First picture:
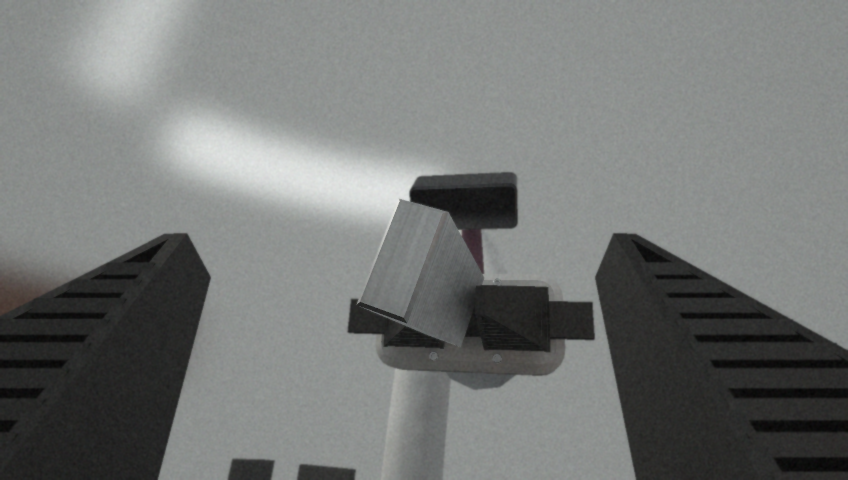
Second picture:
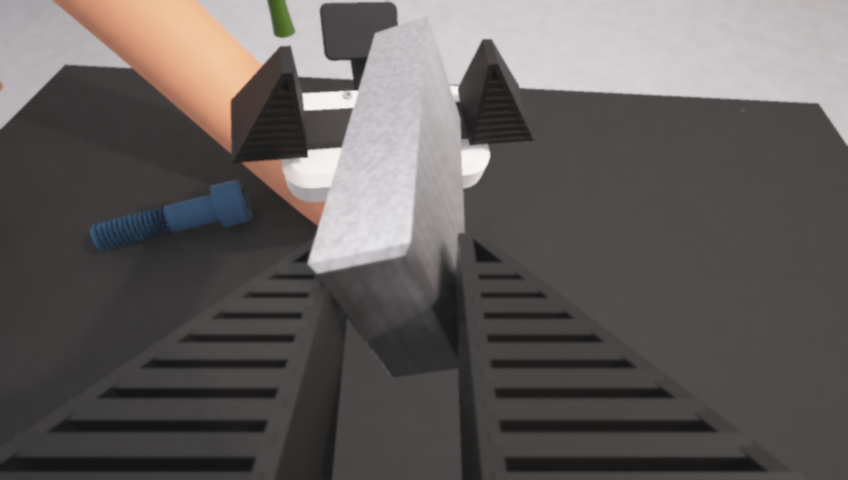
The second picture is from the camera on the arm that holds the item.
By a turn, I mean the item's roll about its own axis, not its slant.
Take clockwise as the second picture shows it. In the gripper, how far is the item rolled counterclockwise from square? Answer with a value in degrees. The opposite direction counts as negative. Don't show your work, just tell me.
18
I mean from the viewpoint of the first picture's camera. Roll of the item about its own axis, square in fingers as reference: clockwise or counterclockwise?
Clockwise
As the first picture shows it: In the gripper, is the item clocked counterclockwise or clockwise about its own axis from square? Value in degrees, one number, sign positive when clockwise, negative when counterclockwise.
18
